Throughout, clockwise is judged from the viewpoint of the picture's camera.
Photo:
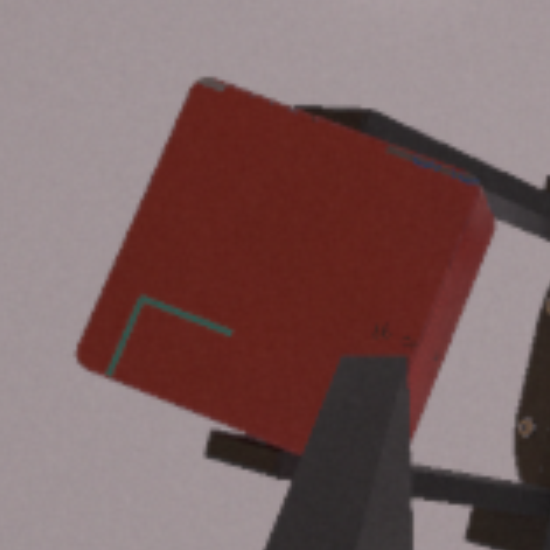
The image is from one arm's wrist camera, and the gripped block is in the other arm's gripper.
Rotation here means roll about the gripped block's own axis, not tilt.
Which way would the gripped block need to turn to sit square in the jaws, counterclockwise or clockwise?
Counterclockwise
